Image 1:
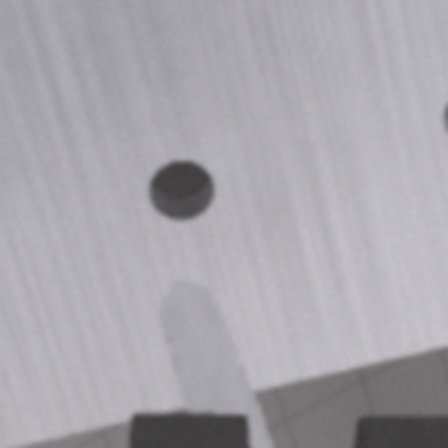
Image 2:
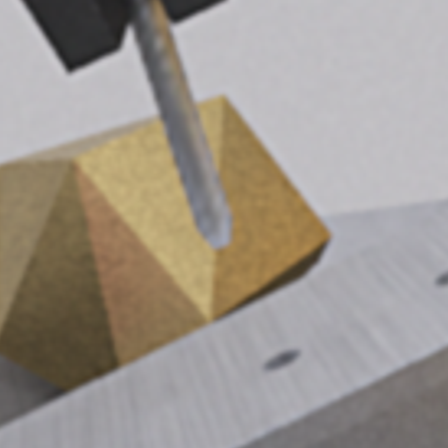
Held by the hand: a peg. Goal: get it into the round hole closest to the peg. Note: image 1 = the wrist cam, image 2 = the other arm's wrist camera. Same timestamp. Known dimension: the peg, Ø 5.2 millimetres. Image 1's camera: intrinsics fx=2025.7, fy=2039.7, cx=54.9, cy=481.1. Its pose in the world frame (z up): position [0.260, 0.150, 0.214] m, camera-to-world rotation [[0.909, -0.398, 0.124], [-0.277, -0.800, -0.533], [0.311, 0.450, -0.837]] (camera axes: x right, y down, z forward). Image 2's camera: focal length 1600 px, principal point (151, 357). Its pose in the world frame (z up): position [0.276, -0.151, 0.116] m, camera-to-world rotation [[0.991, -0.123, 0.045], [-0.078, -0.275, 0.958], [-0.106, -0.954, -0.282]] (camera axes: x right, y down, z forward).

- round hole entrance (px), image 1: (181, 190)
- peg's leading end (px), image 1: (183, 293)
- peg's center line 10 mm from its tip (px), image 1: (205, 356)
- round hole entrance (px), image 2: (281, 360)
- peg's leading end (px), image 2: (220, 244)
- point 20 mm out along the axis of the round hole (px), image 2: (222, 238)
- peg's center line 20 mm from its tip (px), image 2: (177, 110)
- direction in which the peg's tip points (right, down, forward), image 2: [0.31, 0.89, 0.35]
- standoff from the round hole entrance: 19 mm
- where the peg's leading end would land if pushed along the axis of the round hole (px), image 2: (278, 361)
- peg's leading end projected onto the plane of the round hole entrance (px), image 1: (175, 191)
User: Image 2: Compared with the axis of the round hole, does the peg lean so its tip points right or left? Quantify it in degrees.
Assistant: 8 deg left
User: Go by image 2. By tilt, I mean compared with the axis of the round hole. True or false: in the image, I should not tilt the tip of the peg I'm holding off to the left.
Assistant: True
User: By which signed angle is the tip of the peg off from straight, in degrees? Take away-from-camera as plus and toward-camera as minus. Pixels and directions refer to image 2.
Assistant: +4°
